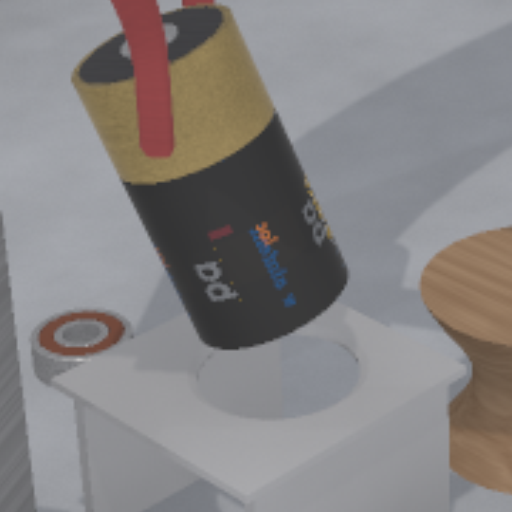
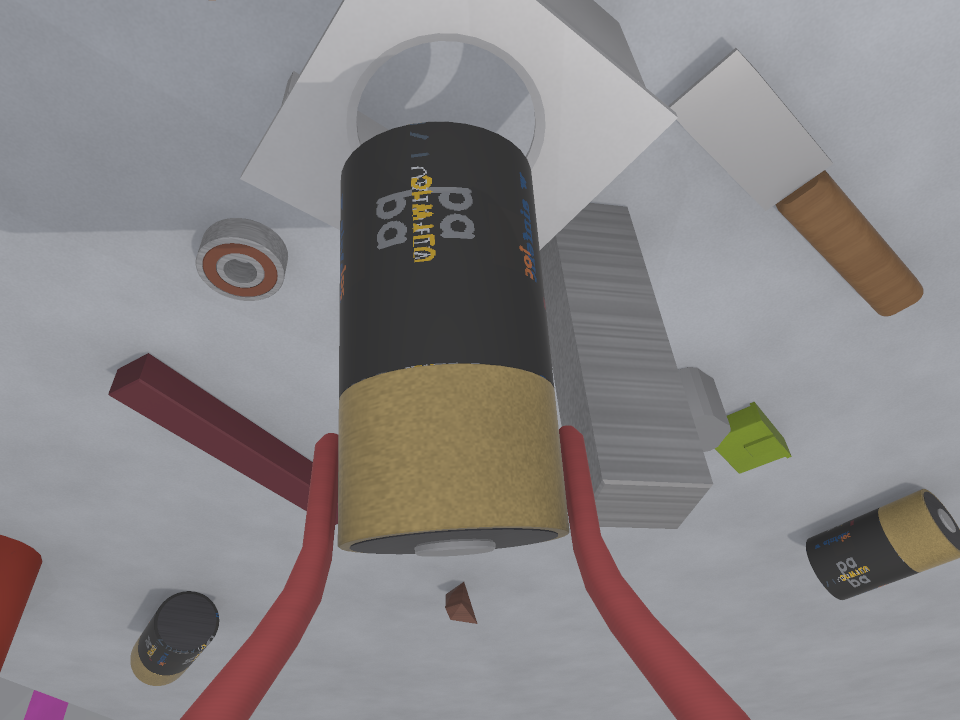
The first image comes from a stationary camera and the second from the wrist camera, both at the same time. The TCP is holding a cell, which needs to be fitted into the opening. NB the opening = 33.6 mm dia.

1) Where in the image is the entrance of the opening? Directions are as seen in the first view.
(278, 369)
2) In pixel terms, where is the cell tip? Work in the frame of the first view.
(273, 302)
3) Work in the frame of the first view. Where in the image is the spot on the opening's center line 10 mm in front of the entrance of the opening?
(276, 328)
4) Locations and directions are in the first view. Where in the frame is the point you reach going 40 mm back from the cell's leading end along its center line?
(195, 136)
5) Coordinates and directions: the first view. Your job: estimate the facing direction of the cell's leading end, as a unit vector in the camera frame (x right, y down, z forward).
[0.32, 0.85, 0.41]
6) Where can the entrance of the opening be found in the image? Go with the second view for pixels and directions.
(446, 133)
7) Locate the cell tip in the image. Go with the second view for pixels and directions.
(437, 183)
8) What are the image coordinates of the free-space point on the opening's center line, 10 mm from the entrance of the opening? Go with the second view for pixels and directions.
(447, 163)
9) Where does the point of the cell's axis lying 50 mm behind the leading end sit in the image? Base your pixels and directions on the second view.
(451, 467)
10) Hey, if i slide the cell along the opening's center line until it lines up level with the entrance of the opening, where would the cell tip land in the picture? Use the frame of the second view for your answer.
(436, 136)
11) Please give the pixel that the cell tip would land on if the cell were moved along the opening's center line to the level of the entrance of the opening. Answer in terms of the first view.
(277, 364)
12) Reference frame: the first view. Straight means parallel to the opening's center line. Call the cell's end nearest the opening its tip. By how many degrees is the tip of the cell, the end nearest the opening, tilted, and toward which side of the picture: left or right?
20° to the right
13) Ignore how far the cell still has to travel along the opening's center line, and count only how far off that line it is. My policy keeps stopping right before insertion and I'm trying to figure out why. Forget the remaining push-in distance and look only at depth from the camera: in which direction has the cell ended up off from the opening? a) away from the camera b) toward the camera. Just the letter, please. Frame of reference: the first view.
a
